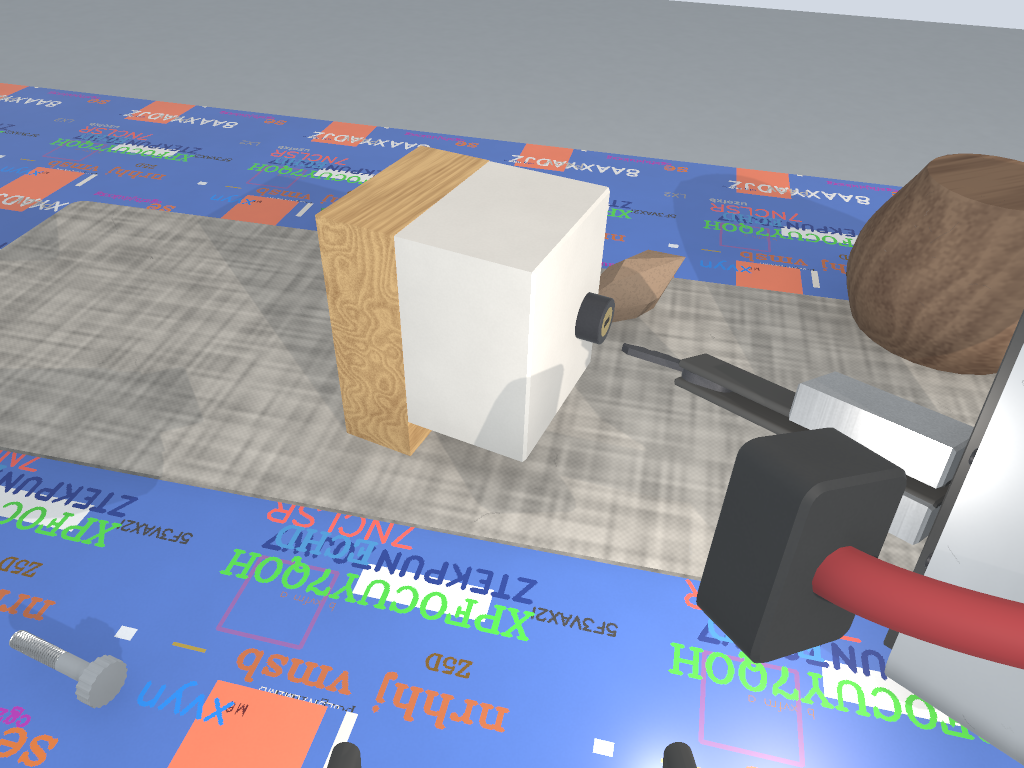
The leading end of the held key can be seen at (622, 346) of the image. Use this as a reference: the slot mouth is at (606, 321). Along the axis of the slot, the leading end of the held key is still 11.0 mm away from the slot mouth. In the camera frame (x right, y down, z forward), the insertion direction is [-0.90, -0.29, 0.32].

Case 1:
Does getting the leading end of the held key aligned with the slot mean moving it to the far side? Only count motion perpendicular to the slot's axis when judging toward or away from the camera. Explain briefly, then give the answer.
Leading end at (622, 346), slot at (606, 321)
Gap along the axis ≈ 11.0 mm
Pushed straight in, it lands at (595, 339)
Its miss has a component of 5.6 px to the near side
Scale that way ≈ 0.58 px/mm
Offset = 5.6 / 0.58 = 9.7 mm
Answer: yes
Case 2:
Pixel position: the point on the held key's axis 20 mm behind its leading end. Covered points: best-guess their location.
(672, 362)
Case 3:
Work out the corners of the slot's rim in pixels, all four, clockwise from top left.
(609, 314), (609, 320), (603, 328), (604, 322)
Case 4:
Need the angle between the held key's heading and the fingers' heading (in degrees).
25°
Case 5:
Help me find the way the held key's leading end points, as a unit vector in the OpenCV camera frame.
[-0.90, -0.31, 0.31]
